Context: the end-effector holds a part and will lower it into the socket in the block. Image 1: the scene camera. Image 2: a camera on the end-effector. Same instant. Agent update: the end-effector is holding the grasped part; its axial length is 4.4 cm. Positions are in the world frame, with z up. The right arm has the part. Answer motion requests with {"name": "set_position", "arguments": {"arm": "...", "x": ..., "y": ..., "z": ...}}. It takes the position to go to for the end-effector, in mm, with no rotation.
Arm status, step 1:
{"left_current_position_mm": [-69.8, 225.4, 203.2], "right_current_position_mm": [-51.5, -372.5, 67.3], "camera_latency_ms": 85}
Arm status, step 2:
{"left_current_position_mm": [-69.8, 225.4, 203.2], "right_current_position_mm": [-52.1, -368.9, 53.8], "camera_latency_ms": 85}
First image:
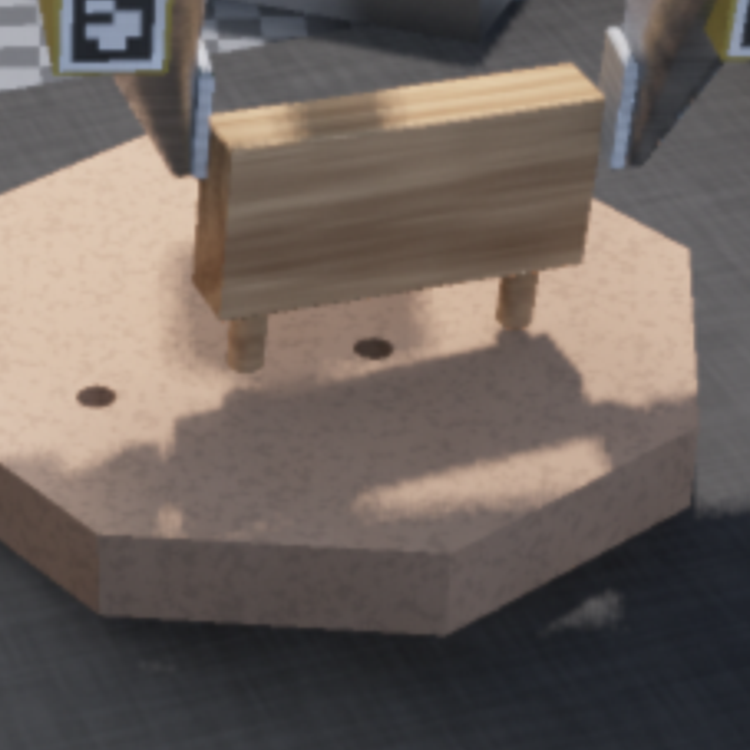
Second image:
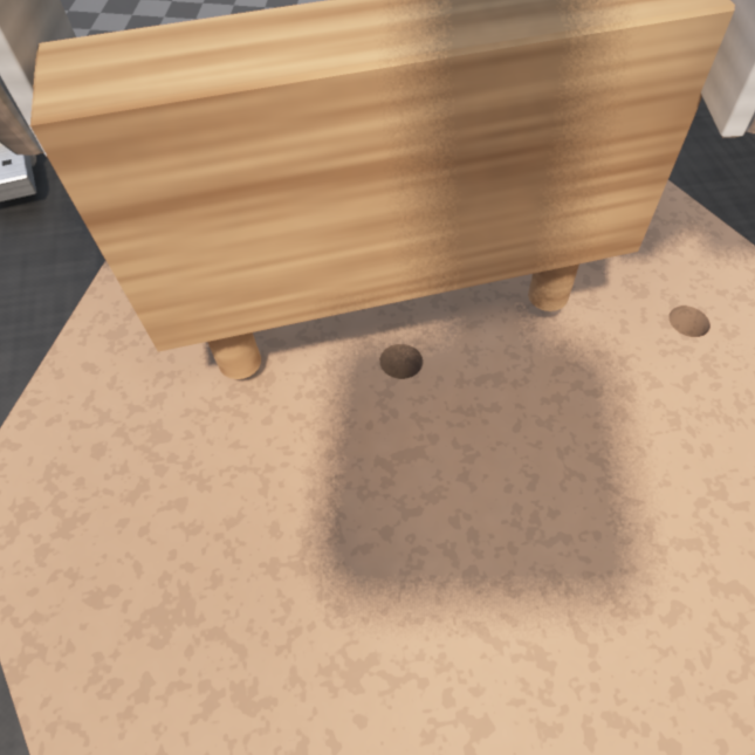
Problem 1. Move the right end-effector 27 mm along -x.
{"name": "set_position", "arguments": {"arm": "right", "x": -79.1, "y": -368.9, "z": 53.8}}
